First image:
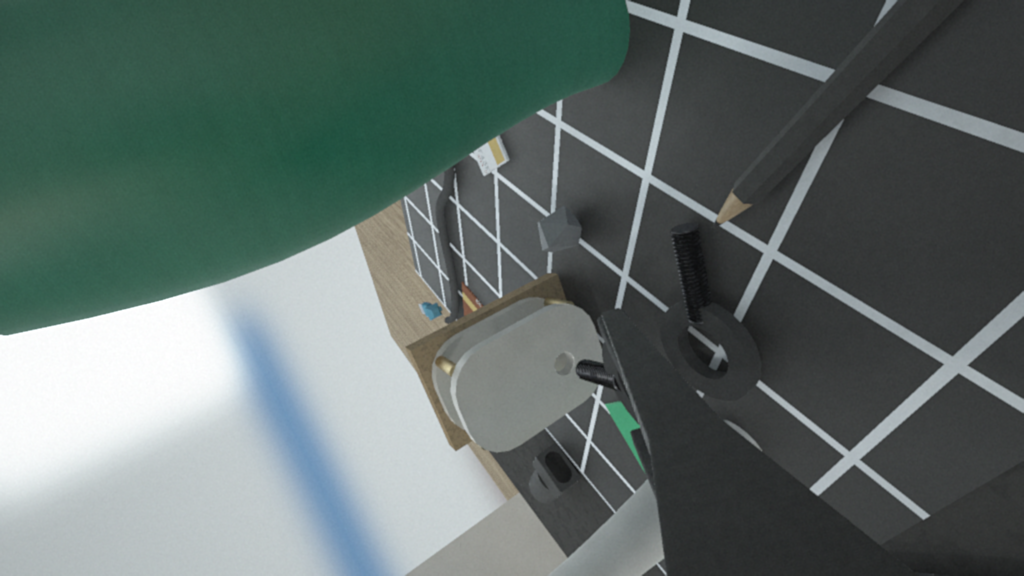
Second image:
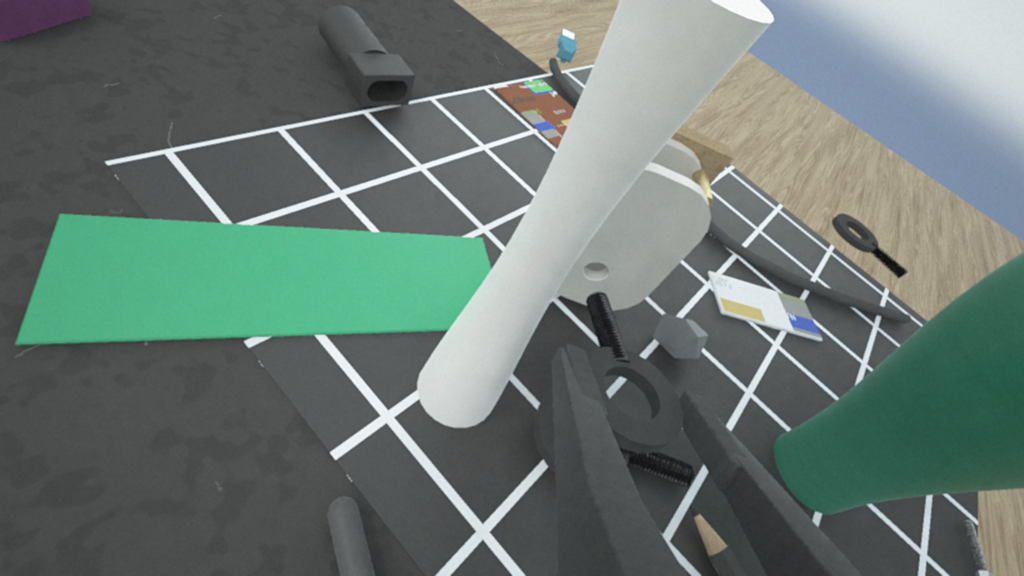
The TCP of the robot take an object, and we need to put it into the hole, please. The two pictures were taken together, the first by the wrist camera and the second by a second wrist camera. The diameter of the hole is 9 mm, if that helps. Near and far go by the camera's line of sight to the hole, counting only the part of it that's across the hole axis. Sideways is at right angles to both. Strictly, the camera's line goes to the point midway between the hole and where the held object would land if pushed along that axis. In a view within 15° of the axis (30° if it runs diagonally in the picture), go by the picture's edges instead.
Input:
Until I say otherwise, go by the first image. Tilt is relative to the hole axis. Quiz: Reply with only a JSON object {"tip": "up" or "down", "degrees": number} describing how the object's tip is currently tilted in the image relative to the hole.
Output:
{"tip": "down", "degrees": 3}

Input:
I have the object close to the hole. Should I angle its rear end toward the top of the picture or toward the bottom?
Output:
Bottom

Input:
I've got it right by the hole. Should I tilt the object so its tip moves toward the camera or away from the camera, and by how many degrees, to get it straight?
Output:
Tip toward the camera, 14°

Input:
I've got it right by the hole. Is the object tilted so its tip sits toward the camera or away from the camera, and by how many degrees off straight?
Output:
Tip away from the camera, 14°

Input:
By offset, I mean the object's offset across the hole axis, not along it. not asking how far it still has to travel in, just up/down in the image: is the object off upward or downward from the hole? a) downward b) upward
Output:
b

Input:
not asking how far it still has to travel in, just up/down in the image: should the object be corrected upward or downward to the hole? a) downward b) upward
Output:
a
